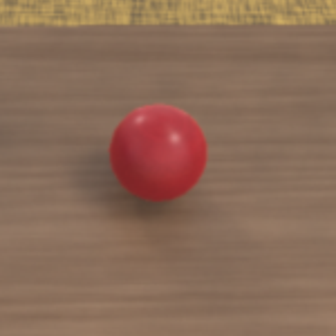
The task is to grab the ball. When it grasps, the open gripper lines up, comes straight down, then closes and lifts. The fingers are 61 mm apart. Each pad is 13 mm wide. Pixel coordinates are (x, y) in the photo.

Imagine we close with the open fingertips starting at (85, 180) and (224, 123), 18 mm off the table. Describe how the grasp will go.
It's held firmly, and lifts cleanly.
